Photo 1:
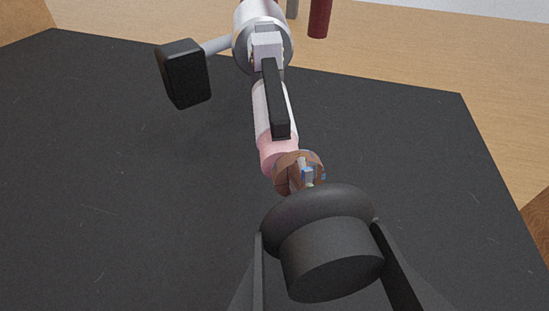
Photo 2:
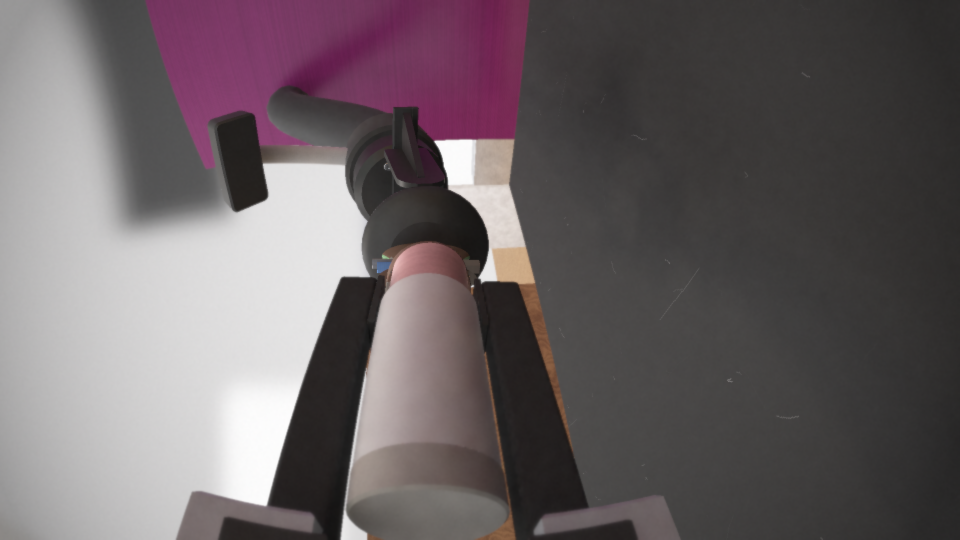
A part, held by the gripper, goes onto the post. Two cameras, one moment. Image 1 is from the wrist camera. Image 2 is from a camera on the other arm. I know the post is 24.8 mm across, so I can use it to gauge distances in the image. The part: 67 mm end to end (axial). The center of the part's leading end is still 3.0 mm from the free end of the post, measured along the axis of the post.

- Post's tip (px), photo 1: (281, 166)
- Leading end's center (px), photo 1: (295, 168)
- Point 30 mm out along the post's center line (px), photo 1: (288, 208)
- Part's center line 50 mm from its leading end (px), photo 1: (323, 243)
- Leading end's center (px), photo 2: (428, 291)
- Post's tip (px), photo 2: (429, 276)
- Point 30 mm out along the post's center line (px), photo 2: (430, 237)
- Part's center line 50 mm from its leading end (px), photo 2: (424, 241)
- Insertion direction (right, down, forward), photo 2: [0.08, 0.51, -0.85]
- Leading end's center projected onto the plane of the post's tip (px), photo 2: (428, 296)
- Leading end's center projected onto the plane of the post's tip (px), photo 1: (294, 164)
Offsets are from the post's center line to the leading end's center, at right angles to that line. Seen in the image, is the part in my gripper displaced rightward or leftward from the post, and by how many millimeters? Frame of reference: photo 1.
Rightward, 8 mm
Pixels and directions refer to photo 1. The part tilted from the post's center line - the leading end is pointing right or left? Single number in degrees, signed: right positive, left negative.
-6
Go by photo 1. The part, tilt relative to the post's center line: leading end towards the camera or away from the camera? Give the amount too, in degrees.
Away, 2°
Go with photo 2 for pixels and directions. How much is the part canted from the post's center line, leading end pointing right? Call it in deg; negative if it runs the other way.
+3
